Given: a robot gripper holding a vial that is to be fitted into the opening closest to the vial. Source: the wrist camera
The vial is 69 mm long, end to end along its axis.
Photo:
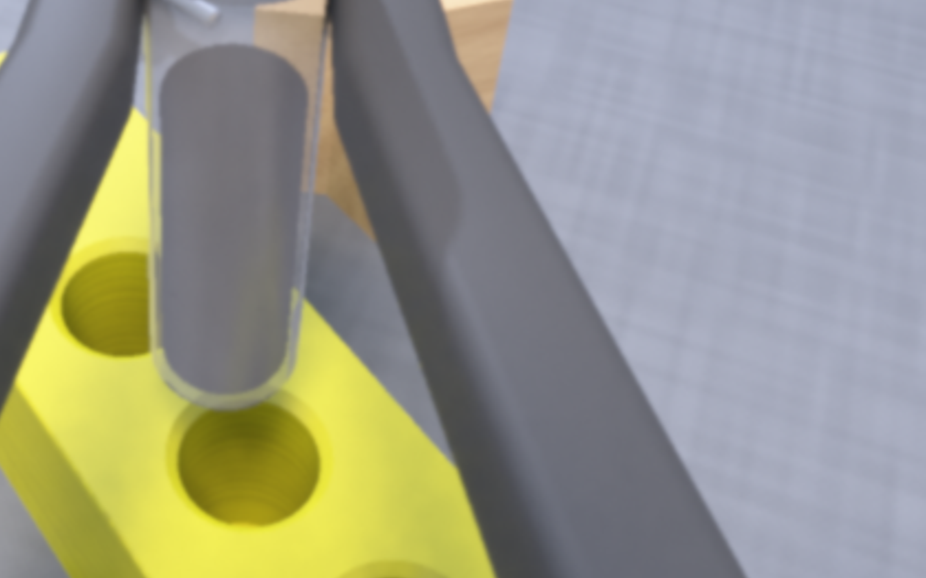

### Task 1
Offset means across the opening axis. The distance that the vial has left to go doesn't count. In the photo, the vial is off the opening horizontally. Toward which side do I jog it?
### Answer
The right side
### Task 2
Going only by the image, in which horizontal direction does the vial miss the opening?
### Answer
Leftward
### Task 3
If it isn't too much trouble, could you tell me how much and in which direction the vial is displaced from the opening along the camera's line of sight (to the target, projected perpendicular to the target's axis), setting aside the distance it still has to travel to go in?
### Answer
1.2 mm toward the camera
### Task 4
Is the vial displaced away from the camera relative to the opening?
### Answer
No
